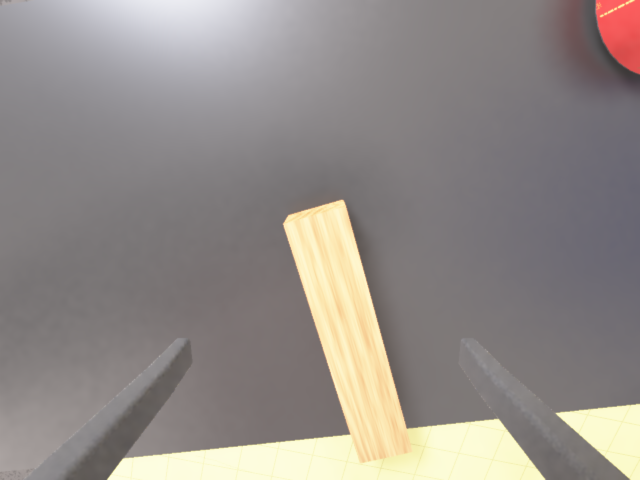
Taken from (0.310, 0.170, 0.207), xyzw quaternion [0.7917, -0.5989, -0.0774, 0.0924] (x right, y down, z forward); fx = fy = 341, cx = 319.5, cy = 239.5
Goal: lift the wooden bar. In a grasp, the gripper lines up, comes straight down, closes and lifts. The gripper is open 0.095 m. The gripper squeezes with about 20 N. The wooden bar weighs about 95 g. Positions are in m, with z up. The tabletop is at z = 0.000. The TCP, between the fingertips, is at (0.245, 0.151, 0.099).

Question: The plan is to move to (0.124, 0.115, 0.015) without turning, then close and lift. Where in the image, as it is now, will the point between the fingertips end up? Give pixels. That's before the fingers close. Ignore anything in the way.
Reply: (327, 449)

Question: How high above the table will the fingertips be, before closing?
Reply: 0.015 m

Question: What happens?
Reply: A finger catches its edge, and pushes it aside.

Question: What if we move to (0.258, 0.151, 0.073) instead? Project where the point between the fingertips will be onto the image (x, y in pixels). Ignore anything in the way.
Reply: (332, 292)

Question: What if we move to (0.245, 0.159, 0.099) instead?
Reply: (304, 346)
